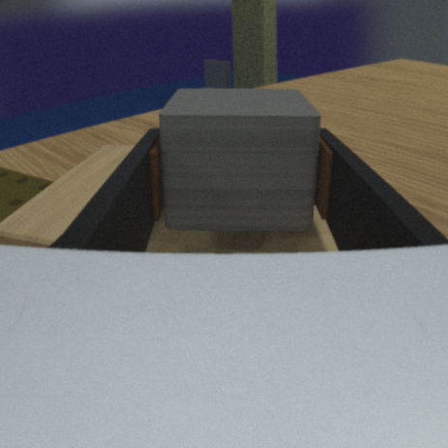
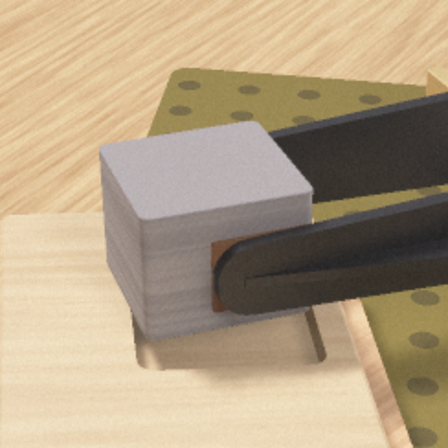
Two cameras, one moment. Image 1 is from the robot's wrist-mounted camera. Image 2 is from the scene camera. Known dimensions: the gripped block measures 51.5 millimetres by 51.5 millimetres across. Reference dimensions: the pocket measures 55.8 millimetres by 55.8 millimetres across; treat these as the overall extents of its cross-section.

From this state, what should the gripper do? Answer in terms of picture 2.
Tilt the gripped block's upper end 3° right, pivoting on its lower end. Twist it 11° clockwise, as seen from its upper end. Shift the gripped block 5.8 mm right and 13.4 mm towards the camera. Then slide it straight in.
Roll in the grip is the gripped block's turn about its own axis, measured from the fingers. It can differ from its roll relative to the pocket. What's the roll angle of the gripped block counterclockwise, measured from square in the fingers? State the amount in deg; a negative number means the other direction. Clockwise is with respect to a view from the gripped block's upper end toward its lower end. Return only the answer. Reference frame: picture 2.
-1
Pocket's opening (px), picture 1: (201, 207)
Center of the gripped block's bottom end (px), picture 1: (238, 200)
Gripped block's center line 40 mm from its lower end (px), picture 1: (239, 99)
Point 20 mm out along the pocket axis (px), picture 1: (198, 160)
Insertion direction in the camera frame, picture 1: [0.03, 0.94, 0.35]
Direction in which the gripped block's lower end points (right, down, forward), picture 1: [0.00, 0.95, 0.31]
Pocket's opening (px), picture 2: (223, 315)
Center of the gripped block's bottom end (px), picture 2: (205, 285)
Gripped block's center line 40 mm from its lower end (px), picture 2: (202, 167)
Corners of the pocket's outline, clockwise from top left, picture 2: (125, 270), (299, 264), (329, 364), (137, 371)
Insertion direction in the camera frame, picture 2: [-0.01, 0.79, 0.61]
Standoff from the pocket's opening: 2.2 mm
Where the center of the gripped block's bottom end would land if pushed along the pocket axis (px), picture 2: (205, 291)
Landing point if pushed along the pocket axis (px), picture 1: (238, 205)
